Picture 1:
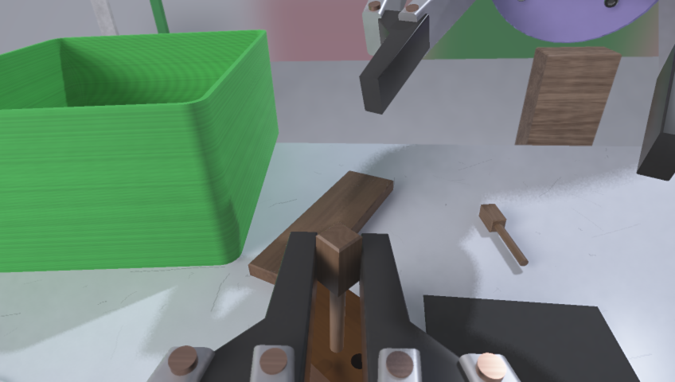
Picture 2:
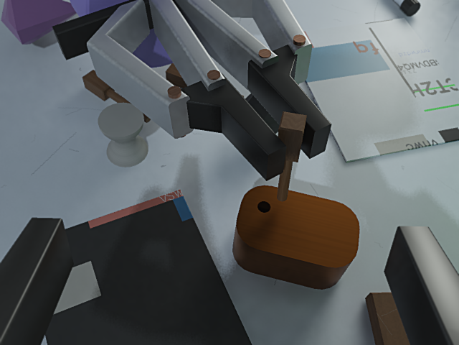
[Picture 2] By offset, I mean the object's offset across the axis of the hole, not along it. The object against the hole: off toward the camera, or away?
away
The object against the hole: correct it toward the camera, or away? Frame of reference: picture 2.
toward the camera
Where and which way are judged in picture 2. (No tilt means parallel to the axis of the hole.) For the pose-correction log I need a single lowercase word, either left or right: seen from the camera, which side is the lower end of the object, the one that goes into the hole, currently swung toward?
right
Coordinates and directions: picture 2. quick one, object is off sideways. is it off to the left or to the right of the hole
to the right
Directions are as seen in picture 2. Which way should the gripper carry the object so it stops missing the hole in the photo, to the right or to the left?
It should carry it to the left.
